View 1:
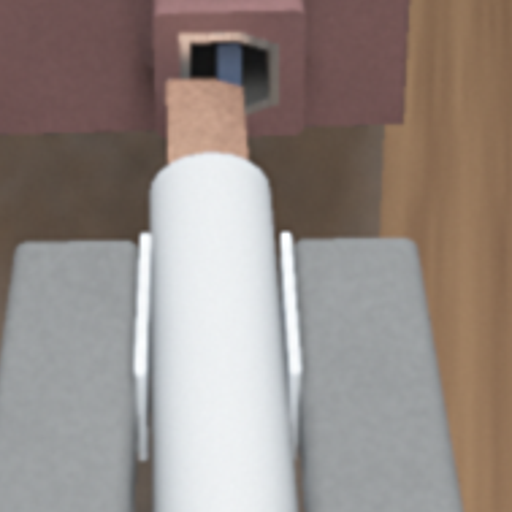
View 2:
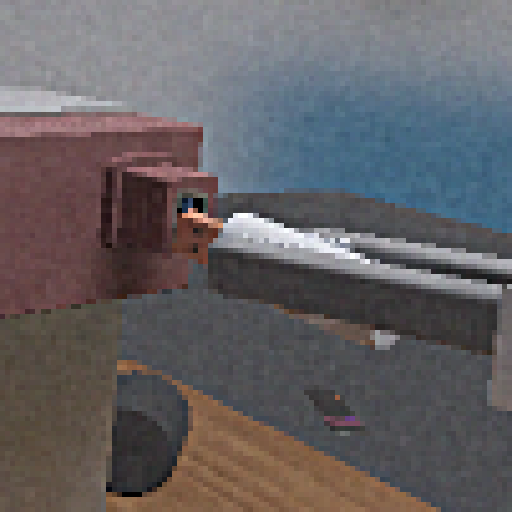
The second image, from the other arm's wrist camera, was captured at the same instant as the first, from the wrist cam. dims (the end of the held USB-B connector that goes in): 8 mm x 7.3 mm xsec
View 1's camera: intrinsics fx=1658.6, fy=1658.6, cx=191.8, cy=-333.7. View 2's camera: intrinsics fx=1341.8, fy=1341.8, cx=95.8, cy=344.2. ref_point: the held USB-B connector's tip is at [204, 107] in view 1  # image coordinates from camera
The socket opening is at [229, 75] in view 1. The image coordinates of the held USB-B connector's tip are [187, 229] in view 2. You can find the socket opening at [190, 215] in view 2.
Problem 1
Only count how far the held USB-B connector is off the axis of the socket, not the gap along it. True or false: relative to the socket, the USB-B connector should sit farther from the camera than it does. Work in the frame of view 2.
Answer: True
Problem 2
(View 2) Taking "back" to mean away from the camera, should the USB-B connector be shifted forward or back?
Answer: back
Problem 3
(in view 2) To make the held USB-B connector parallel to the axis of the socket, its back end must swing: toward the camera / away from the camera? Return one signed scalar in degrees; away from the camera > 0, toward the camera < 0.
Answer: -2
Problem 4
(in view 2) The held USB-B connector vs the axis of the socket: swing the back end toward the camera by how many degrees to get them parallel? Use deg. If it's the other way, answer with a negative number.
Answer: 2
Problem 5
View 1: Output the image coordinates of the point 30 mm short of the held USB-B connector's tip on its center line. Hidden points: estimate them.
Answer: [218, 381]
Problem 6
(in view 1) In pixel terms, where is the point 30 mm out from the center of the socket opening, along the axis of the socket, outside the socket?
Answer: [244, 315]
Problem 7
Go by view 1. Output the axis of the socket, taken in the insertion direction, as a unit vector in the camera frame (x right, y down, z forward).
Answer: [-0.02, -0.43, 0.90]
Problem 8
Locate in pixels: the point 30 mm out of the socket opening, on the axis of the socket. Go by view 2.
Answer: [309, 245]
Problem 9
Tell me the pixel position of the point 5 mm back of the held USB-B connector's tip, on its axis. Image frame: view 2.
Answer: [205, 237]
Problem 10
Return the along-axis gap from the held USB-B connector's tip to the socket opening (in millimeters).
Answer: 2 mm
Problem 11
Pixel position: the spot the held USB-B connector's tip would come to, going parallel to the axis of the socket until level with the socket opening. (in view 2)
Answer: [181, 228]
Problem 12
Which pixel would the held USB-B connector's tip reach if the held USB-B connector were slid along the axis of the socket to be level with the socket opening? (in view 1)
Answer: [204, 96]
